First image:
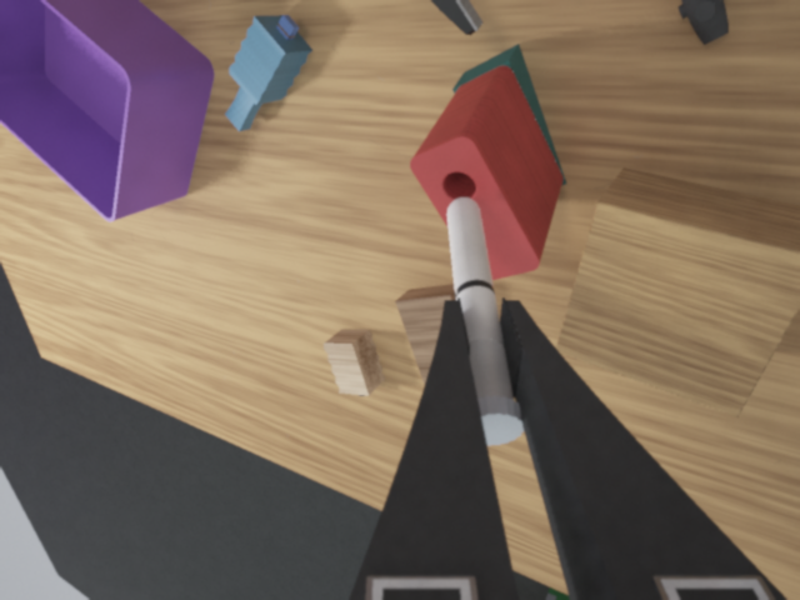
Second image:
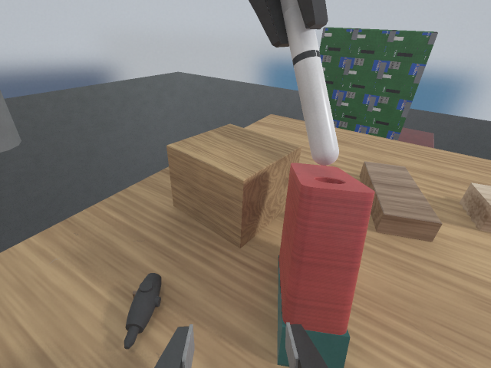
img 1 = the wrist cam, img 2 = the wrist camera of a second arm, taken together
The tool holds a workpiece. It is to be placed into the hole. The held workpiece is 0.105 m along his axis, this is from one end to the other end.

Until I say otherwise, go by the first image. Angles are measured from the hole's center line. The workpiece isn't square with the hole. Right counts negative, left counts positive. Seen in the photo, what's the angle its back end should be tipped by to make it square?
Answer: 19°
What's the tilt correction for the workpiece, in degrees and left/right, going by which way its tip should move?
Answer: 19° right
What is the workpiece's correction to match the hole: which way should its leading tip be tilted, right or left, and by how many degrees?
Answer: Right, 19 degrees
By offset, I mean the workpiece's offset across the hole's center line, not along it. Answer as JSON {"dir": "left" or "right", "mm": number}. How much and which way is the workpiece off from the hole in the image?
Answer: {"dir": "right", "mm": 4.3}
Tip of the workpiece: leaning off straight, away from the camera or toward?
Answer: Away
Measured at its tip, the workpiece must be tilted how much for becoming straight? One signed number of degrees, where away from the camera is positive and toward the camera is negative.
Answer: -7°
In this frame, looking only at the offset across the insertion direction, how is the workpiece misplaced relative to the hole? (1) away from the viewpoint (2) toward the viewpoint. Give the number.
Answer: 1
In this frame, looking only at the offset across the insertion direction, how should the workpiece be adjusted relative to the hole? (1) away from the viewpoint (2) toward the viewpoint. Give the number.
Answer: 2
